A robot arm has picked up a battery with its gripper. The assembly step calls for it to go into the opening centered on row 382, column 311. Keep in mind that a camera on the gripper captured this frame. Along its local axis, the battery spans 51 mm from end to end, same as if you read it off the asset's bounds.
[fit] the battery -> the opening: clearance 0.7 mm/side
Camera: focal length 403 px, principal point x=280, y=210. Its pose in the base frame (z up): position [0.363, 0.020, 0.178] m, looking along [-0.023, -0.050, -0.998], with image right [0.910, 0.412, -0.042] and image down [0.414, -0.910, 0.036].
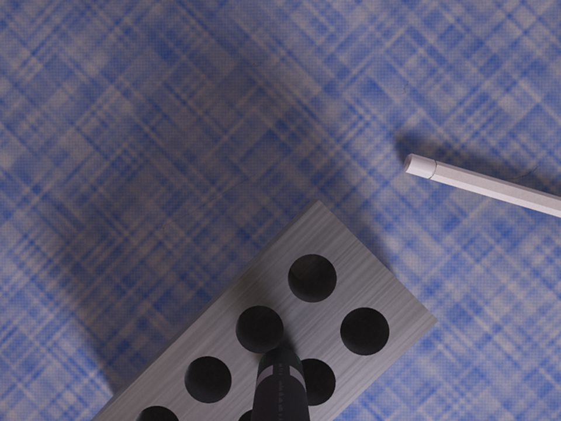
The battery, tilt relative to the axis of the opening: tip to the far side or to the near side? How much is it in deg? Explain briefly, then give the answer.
If it were straight, the battery would be seen about 24° from end-on
It's seen about 22° from end-on
Its back end leans 24 - 22 = 2° to the near side, so its tip points to the far side
=> Far side, 2 degrees

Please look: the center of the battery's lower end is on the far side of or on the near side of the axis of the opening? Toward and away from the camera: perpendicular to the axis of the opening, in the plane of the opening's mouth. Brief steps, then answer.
Tip at x=280, y=369, opening at x=311, y=382
Gap along the axis ≈ 2.1 mm
Pushed straight in, it lands at x=280, y=366
Its miss has a component of 14.6 px to the near side
Scale that way ≈ 3.04 px/mm
Offset = 14.6 / 3.04 = 4.8 mm
=> Near side

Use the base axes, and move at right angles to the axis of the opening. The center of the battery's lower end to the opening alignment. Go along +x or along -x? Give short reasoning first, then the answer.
Move right ≈ 10.0 mm, along [0.91, 0.41, 0.00]
Move to the far side ≈ 4.8 mm, along [0.41, -0.91, 0.00]
x: 10.0 × 0.91 + 4.8 × 0.41 = 11.1 mm
=> +x

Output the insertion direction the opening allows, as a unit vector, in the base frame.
[0.00, 0.00, -1.00]

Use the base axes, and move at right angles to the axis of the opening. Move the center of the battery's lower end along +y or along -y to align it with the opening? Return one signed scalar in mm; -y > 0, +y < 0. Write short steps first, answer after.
Move right ≈ 10.0 mm, along [0.91, 0.41, 0.00]
Move to the far side ≈ 4.8 mm, along [0.41, -0.91, 0.00]
y: 10.0 × 0.41 + 4.8 × -0.91 = -0.3 mm
=> 0.3

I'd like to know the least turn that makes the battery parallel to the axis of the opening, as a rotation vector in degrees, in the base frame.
[3, -1, 0]

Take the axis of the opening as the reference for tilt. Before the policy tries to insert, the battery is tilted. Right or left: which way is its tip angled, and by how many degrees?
Left, 2 degrees
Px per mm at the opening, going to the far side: 3.0
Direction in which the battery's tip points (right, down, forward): [0.00, 0.00, 1.00]
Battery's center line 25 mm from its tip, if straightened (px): x=276, y=411
